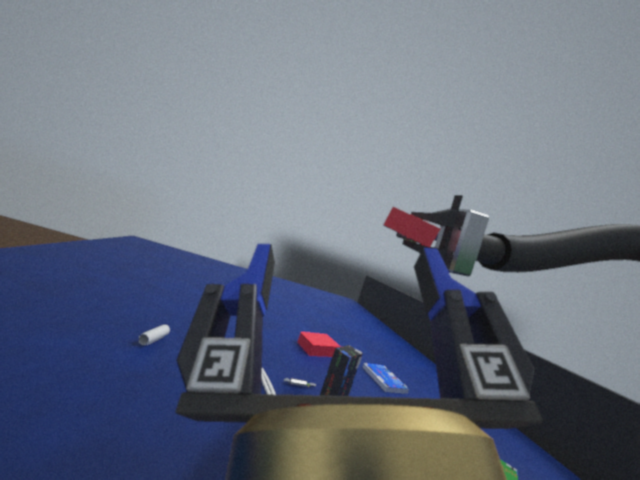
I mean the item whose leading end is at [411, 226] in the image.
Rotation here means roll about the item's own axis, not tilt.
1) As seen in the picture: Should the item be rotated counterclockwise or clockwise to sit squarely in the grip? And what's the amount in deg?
counterclockwise, 12.1°
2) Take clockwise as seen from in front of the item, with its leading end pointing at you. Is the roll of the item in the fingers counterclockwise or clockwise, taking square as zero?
clockwise
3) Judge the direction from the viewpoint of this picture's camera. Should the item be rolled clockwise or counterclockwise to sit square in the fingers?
counterclockwise
